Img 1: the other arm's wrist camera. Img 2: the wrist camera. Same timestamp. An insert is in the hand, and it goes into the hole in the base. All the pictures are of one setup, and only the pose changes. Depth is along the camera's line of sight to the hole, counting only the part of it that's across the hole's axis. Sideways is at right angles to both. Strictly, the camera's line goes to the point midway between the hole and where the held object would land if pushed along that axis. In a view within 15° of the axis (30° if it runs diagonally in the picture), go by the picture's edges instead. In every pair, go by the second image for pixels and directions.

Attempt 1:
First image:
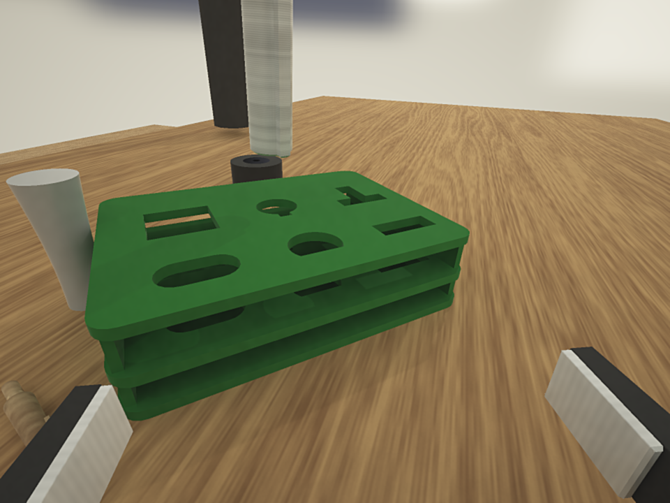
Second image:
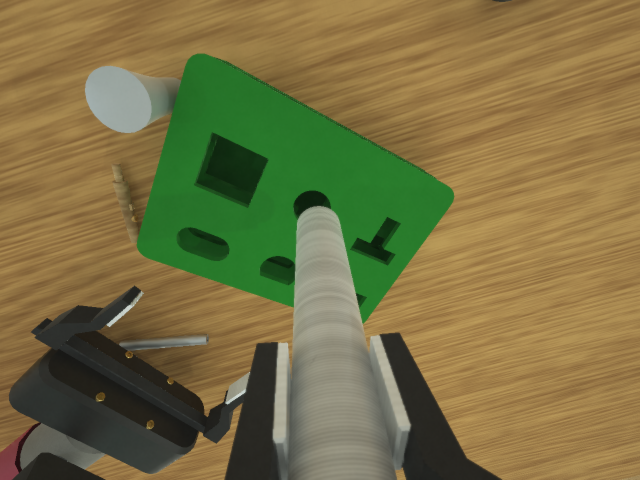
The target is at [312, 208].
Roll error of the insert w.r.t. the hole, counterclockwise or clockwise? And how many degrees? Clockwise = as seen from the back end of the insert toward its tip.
Counterclockwise, 8.9 degrees
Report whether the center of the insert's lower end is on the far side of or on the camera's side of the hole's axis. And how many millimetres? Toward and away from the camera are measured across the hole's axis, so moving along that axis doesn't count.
Camera's side, 2.4 mm
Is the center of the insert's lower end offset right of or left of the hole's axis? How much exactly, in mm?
Right, 1.6 mm
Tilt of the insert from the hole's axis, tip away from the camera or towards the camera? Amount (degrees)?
Towards, 3.4 degrees
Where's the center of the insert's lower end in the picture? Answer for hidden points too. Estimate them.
[318, 224]
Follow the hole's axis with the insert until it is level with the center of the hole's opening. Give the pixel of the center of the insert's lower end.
[314, 203]
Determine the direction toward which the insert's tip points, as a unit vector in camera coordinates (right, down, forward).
[-0.05, -0.52, 0.85]

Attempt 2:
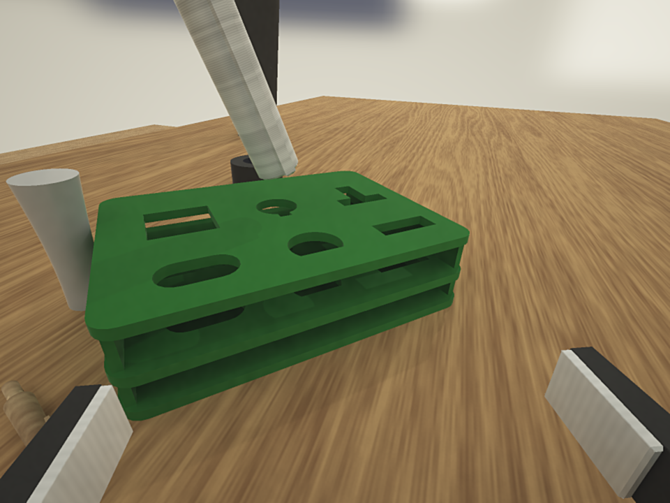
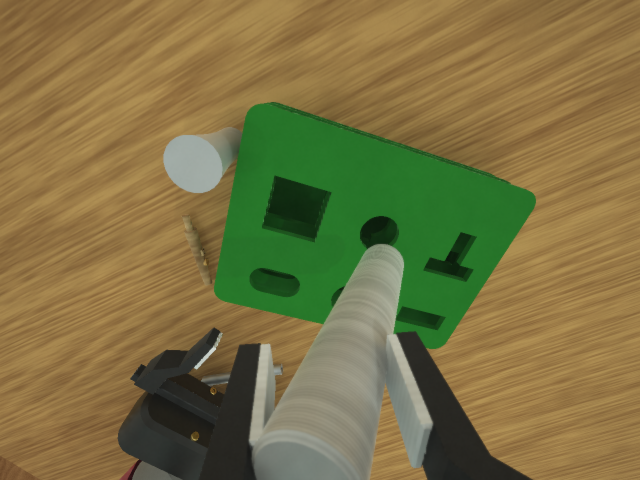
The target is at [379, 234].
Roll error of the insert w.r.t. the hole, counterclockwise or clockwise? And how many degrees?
Counterclockwise, 6.1 degrees
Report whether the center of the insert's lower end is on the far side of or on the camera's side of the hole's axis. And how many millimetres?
Far side, 4.1 mm
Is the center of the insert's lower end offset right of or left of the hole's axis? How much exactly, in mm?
Left, 3.7 mm
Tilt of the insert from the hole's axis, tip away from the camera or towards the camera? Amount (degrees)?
Away, 16.6 degrees
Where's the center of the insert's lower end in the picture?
[382, 263]
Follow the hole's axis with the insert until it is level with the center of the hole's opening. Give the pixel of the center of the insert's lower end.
[375, 244]
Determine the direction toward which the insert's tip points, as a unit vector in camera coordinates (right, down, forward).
[0.31, -0.27, 0.91]

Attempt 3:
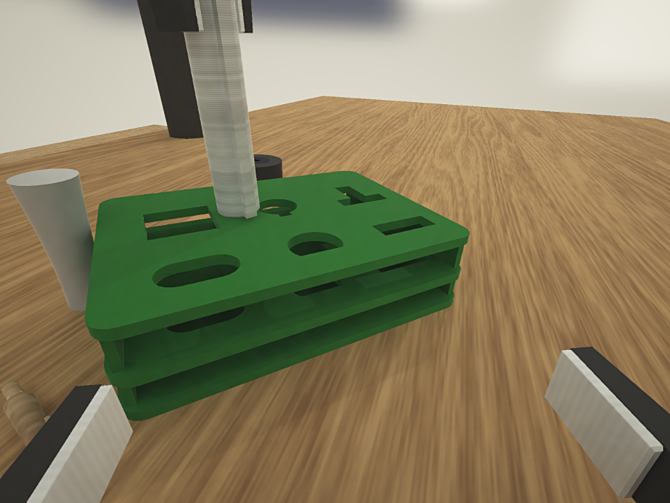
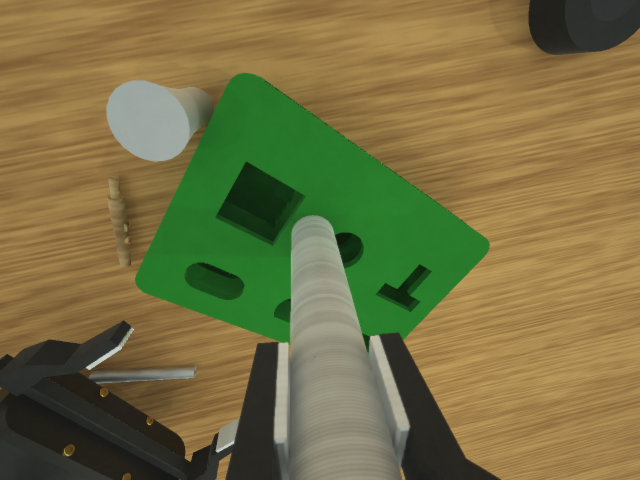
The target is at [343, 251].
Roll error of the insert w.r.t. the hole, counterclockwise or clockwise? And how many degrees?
Counterclockwise, 12.0 degrees
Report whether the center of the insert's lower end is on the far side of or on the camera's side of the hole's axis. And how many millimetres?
Camera's side, 13.6 mm
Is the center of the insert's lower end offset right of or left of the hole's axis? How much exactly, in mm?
Left, 10.4 mm
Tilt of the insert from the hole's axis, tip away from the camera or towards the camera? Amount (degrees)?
Away, 1.3 degrees
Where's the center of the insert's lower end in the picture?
[312, 233]
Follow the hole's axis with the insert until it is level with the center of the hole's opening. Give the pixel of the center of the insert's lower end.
[312, 233]
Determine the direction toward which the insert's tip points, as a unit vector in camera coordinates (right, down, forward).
[-0.08, -0.46, 0.88]

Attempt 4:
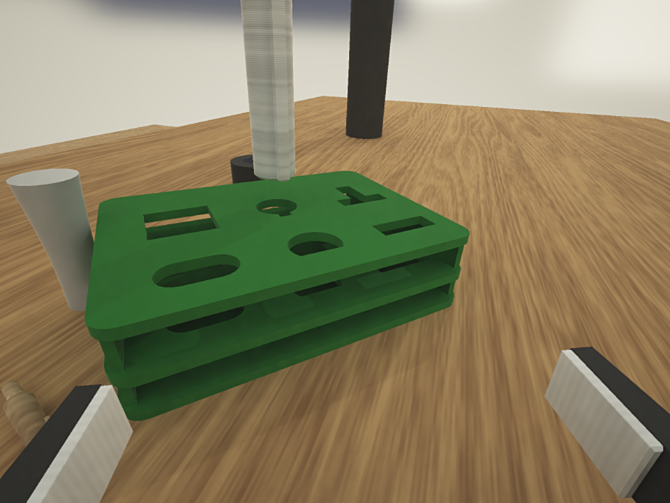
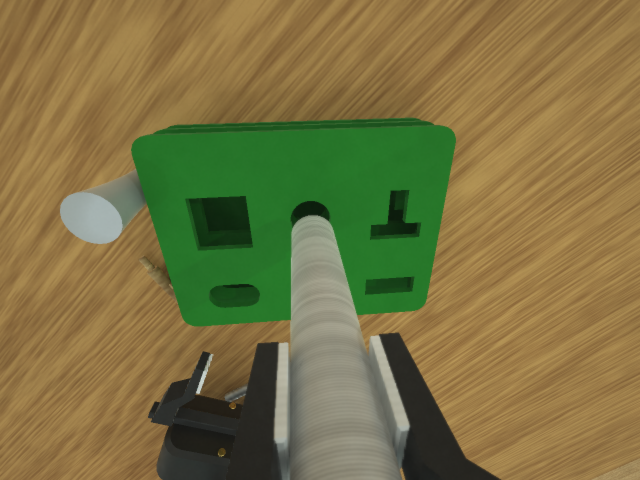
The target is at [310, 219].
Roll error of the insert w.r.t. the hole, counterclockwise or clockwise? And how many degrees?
0.0 degrees
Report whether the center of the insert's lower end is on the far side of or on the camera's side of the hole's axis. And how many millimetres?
0.0 mm
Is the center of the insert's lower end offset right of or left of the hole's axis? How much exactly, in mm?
0.0 mm
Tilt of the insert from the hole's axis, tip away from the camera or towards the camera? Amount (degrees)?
0.0 degrees
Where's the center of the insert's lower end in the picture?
[312, 233]
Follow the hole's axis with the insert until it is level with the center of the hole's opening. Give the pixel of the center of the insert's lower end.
[310, 219]
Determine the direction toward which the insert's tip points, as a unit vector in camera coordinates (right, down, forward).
[-0.08, -0.46, 0.88]

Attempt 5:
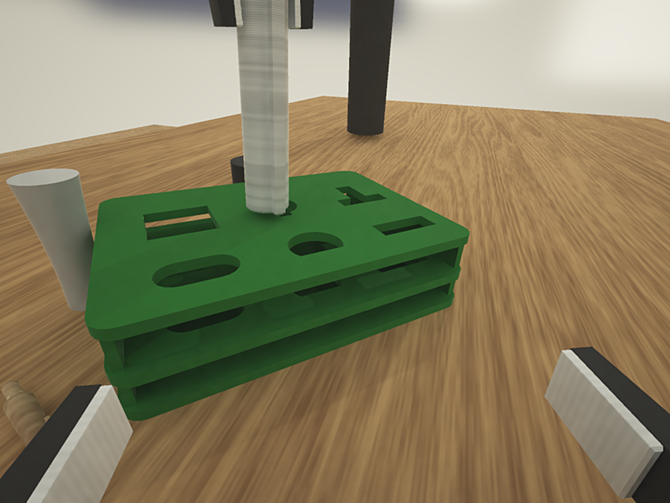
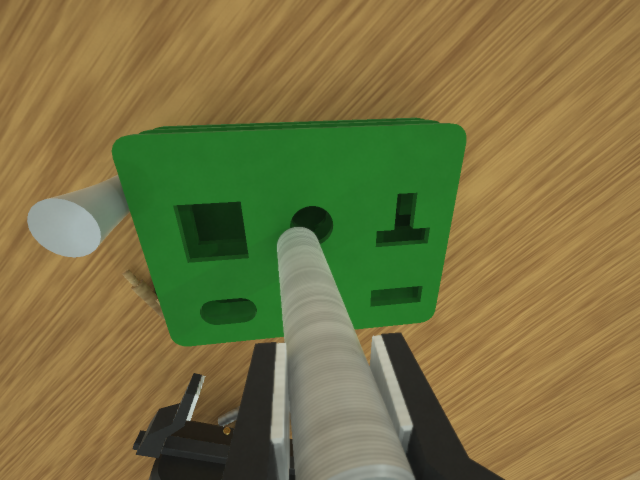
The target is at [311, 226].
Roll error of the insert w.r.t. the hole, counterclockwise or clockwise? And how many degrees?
Counterclockwise, 7.4 degrees
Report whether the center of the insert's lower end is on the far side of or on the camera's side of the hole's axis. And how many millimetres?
Far side, 6.4 mm
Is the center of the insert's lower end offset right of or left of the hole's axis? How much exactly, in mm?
Left, 7.3 mm
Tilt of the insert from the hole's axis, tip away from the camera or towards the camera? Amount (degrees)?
Away, 2.2 degrees
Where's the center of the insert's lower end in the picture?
[297, 245]
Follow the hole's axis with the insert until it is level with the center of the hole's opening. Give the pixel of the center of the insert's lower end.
[297, 242]
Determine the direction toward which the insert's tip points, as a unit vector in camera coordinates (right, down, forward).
[-0.16, -0.39, 0.91]

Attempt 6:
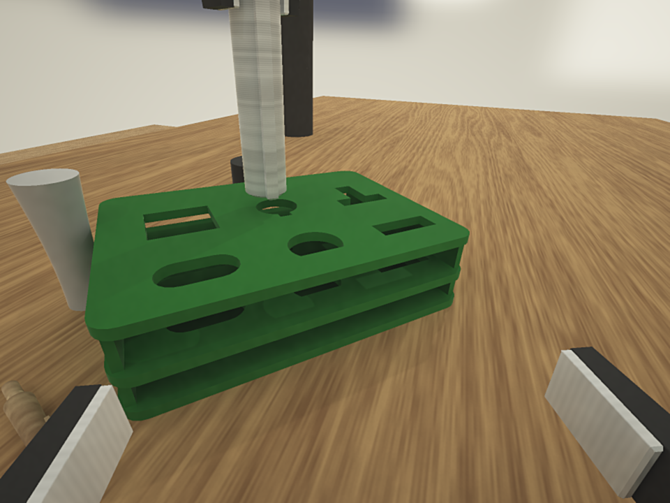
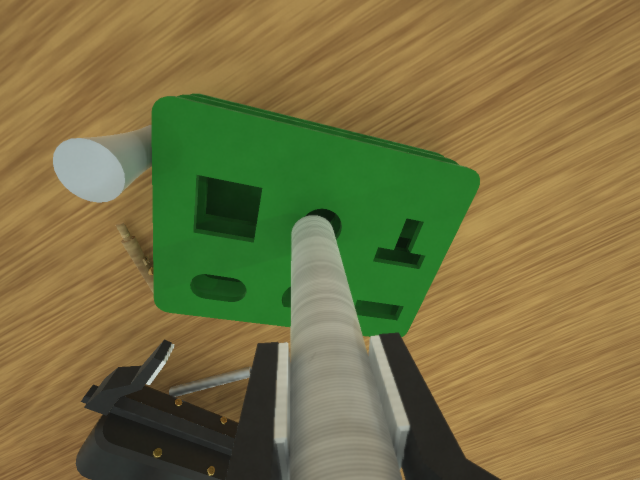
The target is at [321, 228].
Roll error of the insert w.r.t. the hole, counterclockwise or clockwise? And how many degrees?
Clockwise, 4.4 degrees
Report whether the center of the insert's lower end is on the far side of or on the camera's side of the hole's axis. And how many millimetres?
Camera's side, 1.7 mm
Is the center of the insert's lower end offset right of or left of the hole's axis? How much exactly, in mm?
Left, 4.2 mm
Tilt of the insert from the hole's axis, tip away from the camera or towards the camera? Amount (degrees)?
0.0 degrees
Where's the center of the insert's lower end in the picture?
[312, 233]
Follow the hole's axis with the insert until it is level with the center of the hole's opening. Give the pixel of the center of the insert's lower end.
[311, 226]
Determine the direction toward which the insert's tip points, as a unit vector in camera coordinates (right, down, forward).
[-0.08, -0.46, 0.88]
